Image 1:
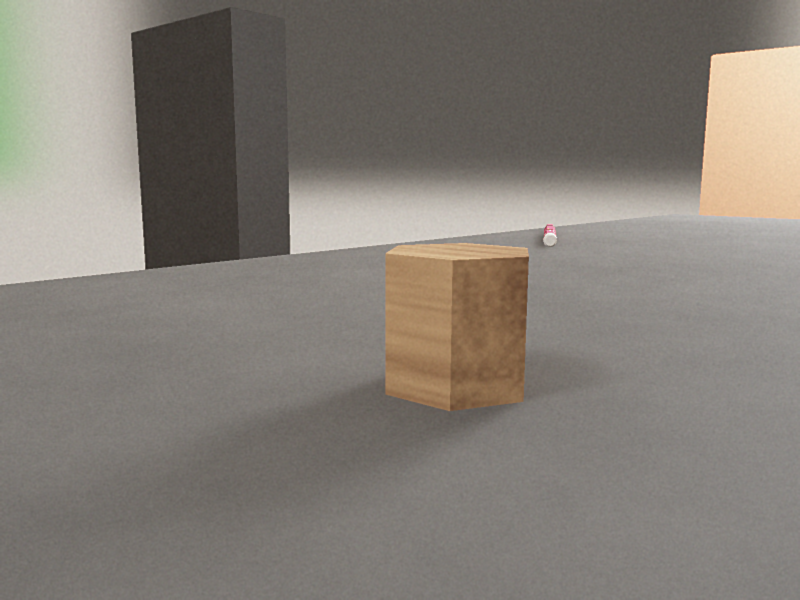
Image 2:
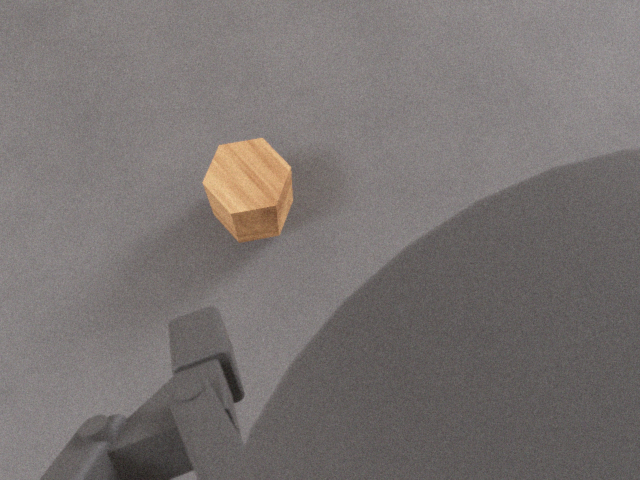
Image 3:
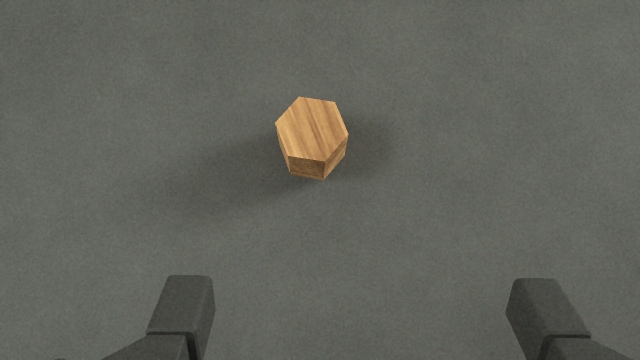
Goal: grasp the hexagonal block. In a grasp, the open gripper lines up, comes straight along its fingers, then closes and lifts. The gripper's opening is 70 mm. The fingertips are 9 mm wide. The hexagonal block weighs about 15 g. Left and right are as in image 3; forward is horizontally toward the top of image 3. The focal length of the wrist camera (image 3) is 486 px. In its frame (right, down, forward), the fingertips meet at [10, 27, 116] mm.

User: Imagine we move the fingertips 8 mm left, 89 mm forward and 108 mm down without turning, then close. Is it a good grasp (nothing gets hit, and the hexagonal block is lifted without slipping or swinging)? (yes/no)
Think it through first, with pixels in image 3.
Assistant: Open fingertips: [250, 121] and [390, 123]
Their height above the table: 19 mm
Way in: clear.
The fingers overlap it by 22 mm from their tips.
Width at the pads: 34 mm
Once gripped, the pads press on it head-on.
Weight: about 15 g
Center of mass: [311, 140]
The pads can hold that.
Answer: yes

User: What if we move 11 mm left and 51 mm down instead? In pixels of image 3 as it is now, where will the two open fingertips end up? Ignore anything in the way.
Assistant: [210, 300] and [417, 302]

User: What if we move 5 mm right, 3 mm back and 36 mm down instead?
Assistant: [252, 310] and [480, 312]

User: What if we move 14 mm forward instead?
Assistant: [217, 236] and [502, 239]
